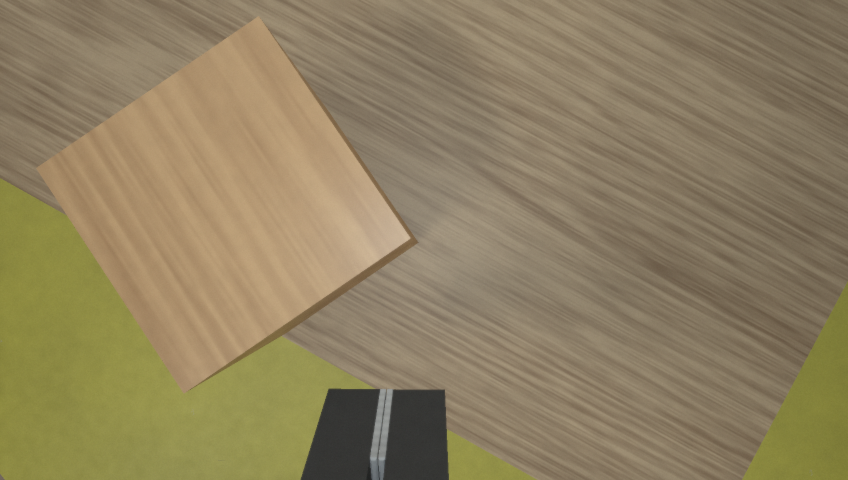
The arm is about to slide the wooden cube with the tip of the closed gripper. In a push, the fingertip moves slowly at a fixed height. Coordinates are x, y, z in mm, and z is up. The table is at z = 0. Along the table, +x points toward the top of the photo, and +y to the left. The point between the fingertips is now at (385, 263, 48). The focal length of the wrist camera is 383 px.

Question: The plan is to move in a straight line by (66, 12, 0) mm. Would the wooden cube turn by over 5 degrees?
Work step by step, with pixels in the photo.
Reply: The push goes from (388, 419) to (341, 154).
In the photo, it goes mostly up.
The center of mass is at (276, 214). Projected to the push's height, it's at (248, 208).
The push's line passes right of the center of mass.
Pushing up, right of the center of mass, turns it counterclockwise.
Answer: Yes

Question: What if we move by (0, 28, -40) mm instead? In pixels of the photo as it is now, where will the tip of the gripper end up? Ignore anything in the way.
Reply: (322, 368)

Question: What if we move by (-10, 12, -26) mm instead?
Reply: (360, 415)

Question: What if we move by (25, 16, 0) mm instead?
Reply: (323, 319)

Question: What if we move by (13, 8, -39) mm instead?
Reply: (377, 331)

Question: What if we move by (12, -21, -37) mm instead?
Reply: (461, 335)

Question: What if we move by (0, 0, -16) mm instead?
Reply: (394, 394)

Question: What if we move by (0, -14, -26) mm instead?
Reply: (441, 382)

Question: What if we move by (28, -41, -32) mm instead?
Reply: (523, 292)
